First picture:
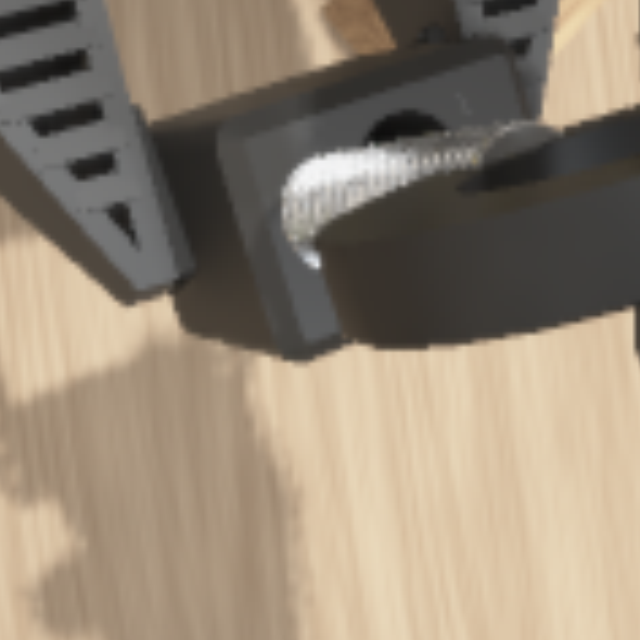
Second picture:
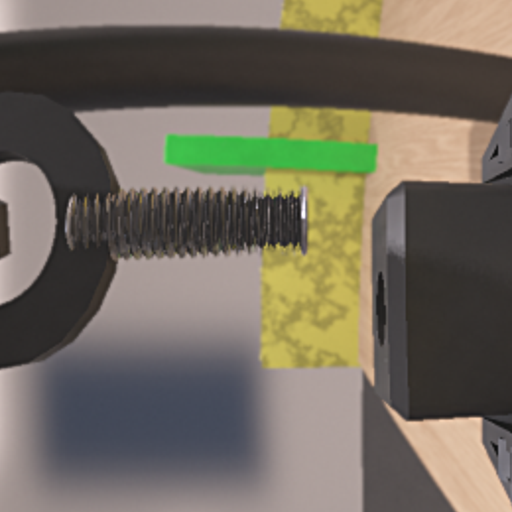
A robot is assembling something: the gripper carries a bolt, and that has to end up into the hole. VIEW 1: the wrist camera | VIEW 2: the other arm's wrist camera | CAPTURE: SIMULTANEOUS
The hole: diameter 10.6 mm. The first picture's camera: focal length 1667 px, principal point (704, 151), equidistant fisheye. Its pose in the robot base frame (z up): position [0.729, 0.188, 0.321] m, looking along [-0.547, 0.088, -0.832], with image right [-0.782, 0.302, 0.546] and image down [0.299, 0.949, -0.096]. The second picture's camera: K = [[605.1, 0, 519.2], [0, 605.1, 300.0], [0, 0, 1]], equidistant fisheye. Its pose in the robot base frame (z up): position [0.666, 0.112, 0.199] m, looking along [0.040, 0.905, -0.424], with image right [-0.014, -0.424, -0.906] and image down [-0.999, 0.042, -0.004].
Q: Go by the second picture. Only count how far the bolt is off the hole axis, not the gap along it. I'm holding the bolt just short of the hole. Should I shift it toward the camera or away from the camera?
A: I should shift it toward the camera.

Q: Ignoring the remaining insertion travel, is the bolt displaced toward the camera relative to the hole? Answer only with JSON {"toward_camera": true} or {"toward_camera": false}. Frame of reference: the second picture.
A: {"toward_camera": false}

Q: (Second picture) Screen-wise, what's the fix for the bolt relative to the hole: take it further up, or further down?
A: Take it further down on the screen.

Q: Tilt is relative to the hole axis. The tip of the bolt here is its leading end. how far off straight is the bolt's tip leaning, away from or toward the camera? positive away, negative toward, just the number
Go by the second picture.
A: +2.8°

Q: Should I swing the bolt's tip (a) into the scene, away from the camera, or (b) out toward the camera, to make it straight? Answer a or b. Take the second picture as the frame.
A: b
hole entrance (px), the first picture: (410, 169)
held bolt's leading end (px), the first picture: (335, 212)
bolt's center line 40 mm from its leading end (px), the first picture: (589, 190)
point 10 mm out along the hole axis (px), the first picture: (460, 168)
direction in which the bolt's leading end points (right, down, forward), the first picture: [-0.58, 0.07, 0.81]
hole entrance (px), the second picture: (380, 309)
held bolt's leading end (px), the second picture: (307, 220)
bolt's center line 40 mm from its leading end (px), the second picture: (34, 228)
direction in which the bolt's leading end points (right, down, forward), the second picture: [0.92, -0.03, 0.39]
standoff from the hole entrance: 10 mm
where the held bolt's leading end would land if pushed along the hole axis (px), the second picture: (380, 221)
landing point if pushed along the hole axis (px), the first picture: (290, 210)
